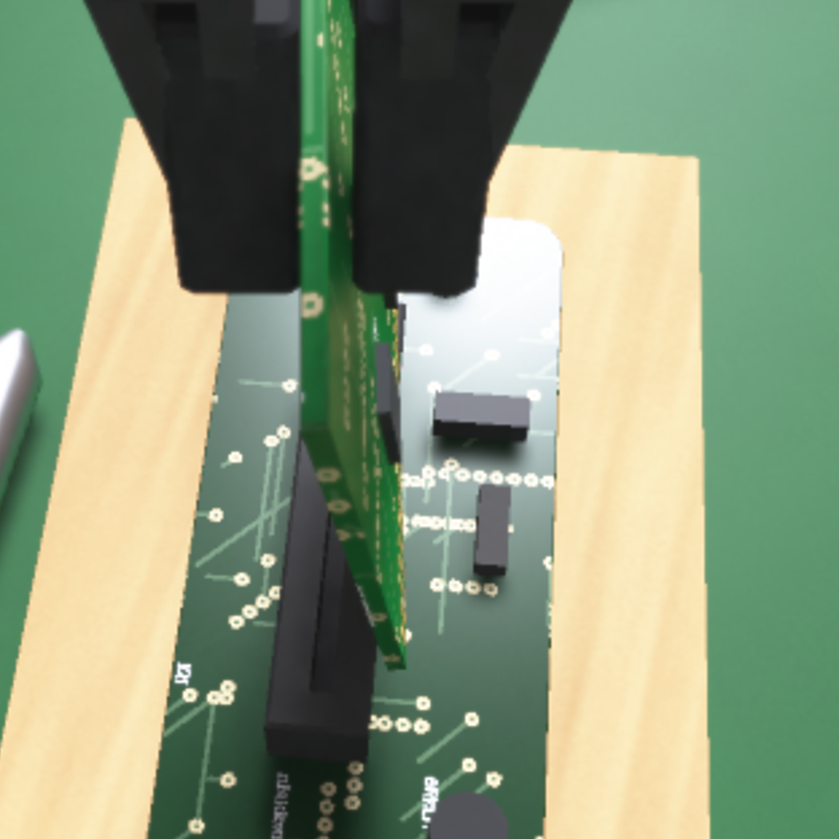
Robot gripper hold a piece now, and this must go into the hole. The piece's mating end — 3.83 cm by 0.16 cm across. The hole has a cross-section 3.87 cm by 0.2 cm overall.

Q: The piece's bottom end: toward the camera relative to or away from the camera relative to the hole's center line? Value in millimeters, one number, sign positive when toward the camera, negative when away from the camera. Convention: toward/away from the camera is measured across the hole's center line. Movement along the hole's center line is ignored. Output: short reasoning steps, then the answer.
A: Bottom at [392, 464], hole at [340, 498]
Gap along the axis ≈ 4.4 mm
Pushed straight in, it lands at [390, 492]
Its miss has a component of 7.8 px away from the camera
Scale that way ≈ 9.45 px/mm
Offset = 7.8 / 9.45 = 0.8 mm
Answer: -0.8

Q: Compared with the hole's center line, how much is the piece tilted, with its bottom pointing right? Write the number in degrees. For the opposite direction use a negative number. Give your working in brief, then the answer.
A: Bottom at [392, 464]
30 mm back along its center line: [336, 226]
If it were straight, that would be at [416, 187]
The difference has a component of 78.1 px left
At about 15.77 px/mm, that's 78.1 / 15.77 = 5.0 mm
Its tail end leans asin(5.0 / 30) = 10° that way, so its bottom points right
Answer: +10

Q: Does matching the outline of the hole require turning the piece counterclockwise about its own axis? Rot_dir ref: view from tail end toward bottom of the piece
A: no

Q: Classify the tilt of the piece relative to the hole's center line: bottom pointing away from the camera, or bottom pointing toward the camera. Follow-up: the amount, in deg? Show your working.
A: If it were straight, the piece would be seen about 35° from end-on
It's seen about 30° from end-on
Its tail end leans 35 - 30 = 5° toward the camera, so its bottom points away from the camera
Answer: 5° away

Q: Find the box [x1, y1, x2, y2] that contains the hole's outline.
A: [308, 325, 368, 693]

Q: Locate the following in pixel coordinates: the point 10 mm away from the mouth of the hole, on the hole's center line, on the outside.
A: [341, 431]
